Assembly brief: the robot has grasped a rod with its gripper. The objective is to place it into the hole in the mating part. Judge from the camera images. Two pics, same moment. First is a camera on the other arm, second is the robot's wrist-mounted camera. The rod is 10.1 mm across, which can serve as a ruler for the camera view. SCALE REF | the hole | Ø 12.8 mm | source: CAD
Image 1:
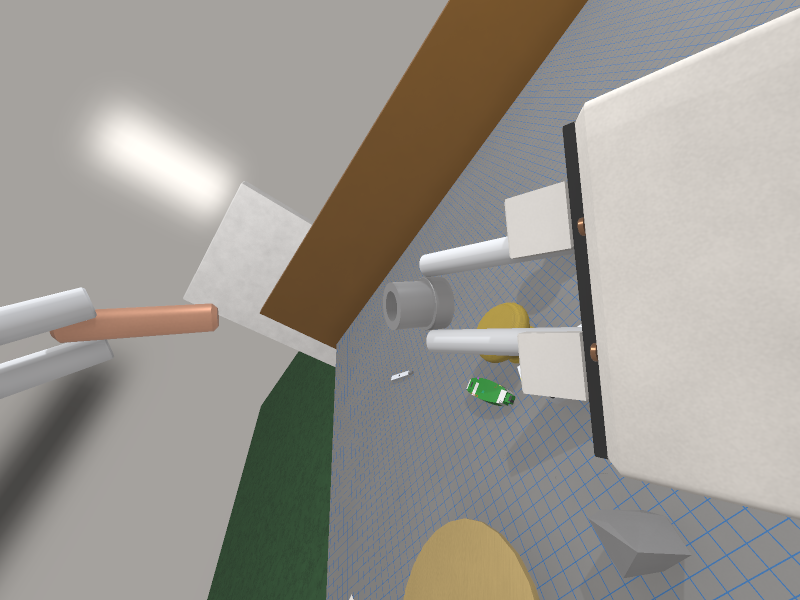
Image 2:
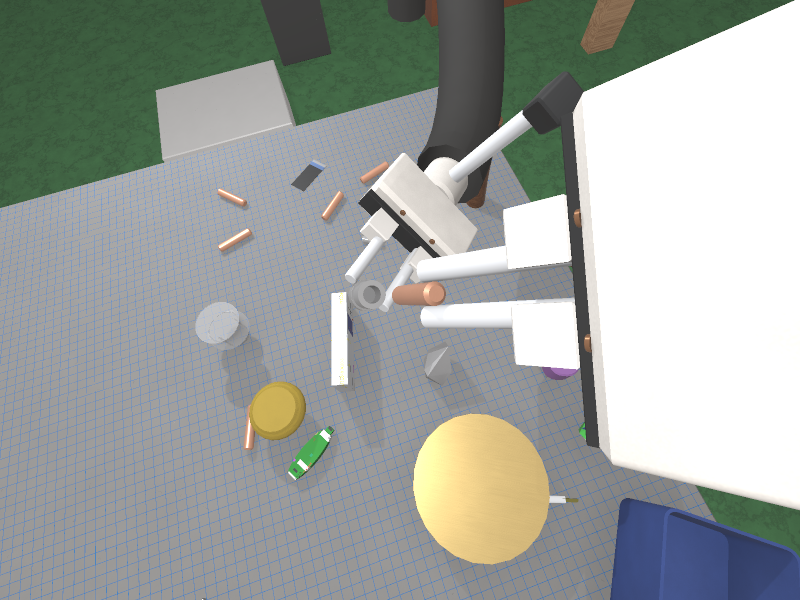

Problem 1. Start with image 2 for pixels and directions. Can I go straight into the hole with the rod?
No. Move the rod 2 mm up in the image and 3 mm away from the camera. Then push it straight in.
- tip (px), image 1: [218, 317]
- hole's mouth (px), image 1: [391, 306]
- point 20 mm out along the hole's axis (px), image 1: [345, 309]
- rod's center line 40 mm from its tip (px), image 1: [79, 325]
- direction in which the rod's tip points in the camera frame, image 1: [0.93, -0.05, 0.37]
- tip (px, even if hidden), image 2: [400, 295]
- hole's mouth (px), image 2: [372, 294]
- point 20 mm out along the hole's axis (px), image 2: [380, 293]
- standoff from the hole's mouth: 66 mm
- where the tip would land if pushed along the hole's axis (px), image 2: [367, 297]
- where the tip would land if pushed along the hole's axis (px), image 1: [388, 304]
